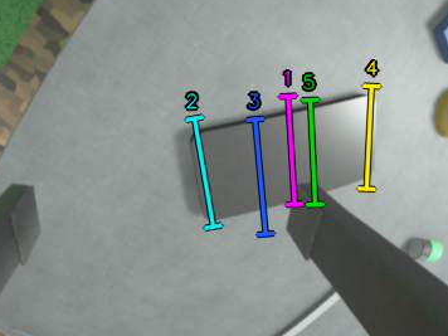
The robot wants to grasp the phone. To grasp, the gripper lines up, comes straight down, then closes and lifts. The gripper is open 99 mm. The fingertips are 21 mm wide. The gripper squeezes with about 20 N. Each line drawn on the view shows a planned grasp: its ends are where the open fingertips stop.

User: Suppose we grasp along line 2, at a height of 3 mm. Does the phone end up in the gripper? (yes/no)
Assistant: yes
